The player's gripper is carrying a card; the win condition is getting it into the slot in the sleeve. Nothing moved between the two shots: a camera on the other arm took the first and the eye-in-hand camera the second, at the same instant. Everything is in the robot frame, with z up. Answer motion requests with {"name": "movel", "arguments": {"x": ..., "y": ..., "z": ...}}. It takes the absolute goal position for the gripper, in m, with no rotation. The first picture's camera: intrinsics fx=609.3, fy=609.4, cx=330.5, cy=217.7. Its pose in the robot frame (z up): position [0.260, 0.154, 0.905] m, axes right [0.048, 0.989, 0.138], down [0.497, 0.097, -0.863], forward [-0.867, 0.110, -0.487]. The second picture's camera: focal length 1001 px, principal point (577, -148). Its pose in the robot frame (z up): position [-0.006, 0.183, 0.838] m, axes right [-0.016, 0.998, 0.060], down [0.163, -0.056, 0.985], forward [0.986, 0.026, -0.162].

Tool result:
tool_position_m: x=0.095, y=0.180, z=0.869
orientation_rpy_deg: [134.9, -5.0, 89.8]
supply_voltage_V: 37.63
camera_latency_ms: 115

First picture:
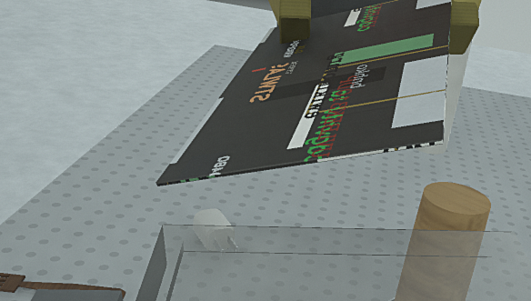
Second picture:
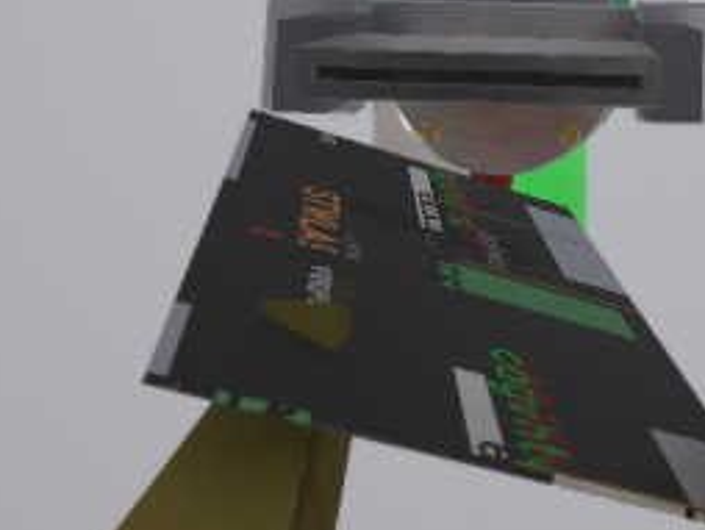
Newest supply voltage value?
37.63 V

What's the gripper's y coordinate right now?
0.180 m
